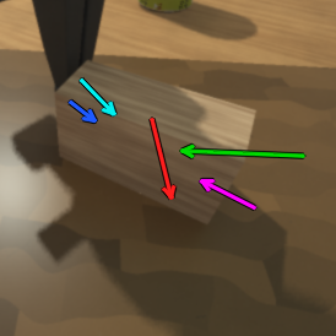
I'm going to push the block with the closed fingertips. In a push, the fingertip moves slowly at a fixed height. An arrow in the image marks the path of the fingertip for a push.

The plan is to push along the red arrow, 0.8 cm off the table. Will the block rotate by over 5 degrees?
Yes.
